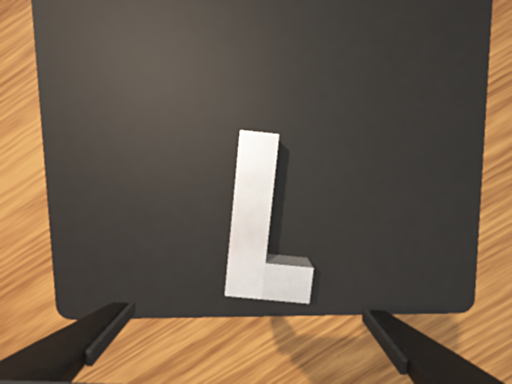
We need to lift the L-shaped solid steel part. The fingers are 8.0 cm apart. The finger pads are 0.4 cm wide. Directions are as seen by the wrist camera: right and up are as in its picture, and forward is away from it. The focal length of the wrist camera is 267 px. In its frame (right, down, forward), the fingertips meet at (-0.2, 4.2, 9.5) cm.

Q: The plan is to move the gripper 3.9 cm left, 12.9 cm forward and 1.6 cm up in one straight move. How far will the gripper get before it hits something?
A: About 12.1 cm

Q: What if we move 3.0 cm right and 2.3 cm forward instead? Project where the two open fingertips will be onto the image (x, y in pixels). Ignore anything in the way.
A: (227, 284) and (408, 290)

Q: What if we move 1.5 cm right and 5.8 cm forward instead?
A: (208, 263) and (347, 267)

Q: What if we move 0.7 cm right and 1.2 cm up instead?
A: (154, 274) and (380, 281)

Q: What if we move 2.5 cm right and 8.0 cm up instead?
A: (207, 82) and (433, 90)

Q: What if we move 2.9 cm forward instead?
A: (163, 280) and (337, 286)

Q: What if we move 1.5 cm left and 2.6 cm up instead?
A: (93, 234) and (320, 242)

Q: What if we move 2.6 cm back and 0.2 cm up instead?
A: (90, 342) and (401, 351)
